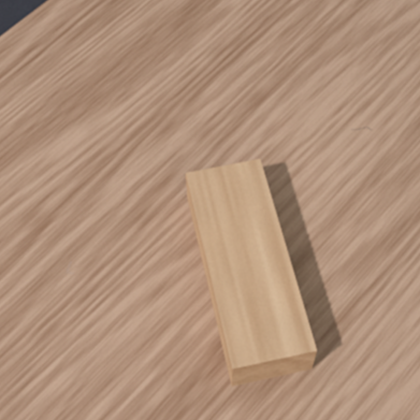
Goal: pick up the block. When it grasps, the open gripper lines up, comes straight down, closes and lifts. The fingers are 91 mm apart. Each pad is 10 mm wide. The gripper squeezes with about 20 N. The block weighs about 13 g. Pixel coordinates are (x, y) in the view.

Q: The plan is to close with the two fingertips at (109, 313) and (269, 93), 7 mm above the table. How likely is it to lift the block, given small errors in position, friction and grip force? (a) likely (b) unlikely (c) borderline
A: b
